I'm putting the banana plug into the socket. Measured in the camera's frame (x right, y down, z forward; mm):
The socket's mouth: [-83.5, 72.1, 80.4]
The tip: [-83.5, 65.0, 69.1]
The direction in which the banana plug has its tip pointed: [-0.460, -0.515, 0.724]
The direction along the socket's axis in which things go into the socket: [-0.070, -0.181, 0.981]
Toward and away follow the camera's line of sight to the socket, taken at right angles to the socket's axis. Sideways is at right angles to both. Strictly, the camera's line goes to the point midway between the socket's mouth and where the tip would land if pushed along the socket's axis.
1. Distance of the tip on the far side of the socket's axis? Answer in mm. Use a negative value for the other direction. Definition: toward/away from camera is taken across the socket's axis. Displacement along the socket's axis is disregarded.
-5.9

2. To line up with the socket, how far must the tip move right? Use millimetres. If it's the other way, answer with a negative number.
6.8

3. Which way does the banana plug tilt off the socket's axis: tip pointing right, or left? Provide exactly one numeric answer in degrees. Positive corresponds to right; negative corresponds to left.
-33
